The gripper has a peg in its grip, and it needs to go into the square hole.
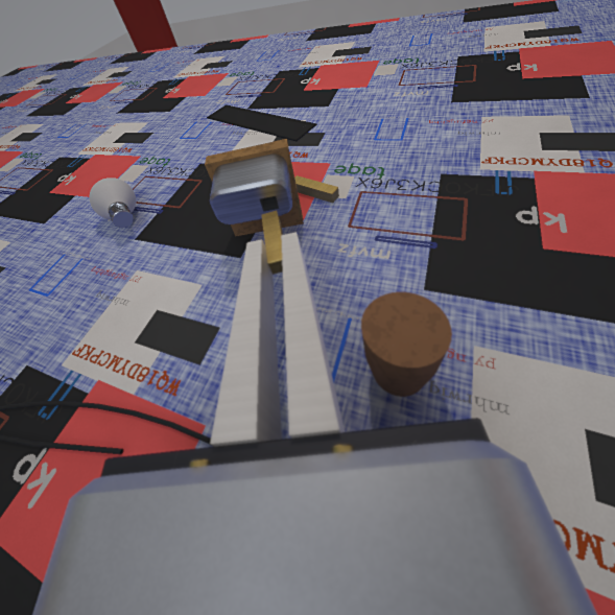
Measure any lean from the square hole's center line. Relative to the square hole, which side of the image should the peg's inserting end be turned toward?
Right
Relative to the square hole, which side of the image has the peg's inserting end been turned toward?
Left
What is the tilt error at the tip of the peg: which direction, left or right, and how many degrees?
Left, 4.4°
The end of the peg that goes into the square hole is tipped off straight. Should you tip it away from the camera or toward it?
toward
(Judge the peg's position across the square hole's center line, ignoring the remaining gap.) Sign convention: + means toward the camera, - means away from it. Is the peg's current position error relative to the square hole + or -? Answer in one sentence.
The error is -.
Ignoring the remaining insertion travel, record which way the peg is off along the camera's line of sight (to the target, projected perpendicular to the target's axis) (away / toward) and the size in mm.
Away, 3 mm
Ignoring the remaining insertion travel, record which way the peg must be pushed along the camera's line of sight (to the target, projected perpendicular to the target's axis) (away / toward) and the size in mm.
Toward, 3 mm
